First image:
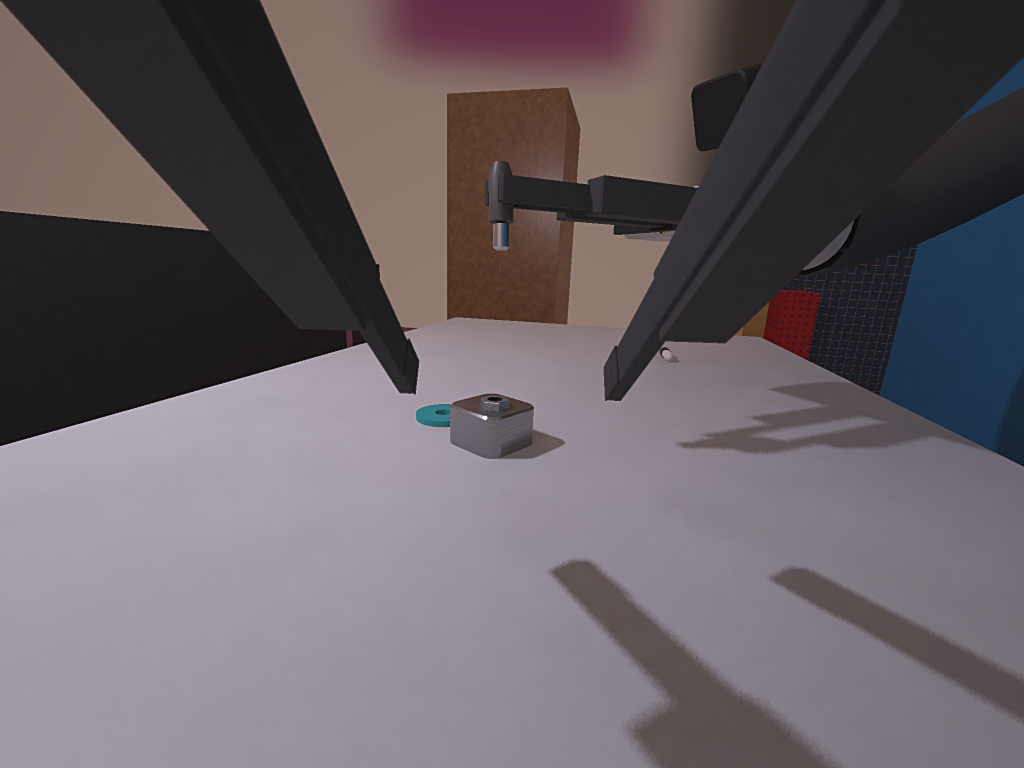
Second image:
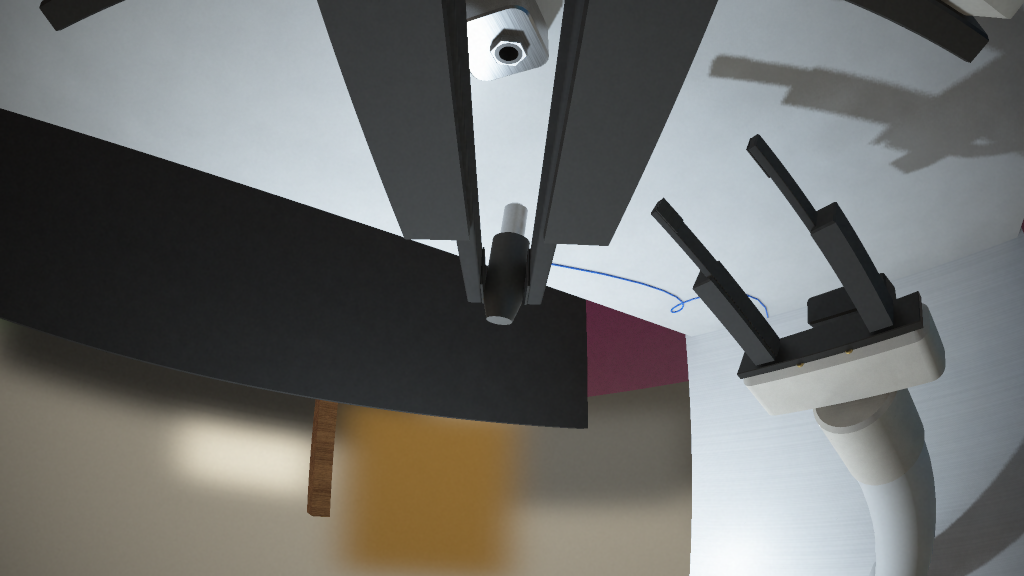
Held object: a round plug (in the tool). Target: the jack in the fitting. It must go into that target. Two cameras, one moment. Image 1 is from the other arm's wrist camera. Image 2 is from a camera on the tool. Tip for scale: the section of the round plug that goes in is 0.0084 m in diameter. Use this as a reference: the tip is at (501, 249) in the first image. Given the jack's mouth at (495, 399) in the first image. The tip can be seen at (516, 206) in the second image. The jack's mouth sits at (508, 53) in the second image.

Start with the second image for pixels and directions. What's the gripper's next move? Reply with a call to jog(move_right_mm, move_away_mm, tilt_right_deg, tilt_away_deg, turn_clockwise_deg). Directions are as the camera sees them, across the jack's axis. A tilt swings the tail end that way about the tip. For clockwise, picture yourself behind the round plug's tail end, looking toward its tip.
jog(-5.1, -1.0, 6, 1, 0)

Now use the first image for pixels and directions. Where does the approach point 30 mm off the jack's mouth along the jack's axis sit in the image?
(496, 348)

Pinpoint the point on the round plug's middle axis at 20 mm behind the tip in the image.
(501, 209)

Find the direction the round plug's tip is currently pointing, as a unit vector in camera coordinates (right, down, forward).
[0.00, 0.99, 0.15]

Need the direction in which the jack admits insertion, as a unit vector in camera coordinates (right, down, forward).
[-0.04, 0.97, 0.25]

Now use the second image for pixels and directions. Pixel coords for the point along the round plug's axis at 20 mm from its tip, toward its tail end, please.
(508, 257)

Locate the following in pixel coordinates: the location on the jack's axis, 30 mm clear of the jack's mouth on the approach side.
(506, 98)

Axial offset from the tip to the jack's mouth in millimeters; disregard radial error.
83 mm

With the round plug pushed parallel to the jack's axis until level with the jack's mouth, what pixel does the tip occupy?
(519, 55)

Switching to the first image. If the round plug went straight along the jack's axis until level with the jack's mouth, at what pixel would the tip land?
(496, 401)
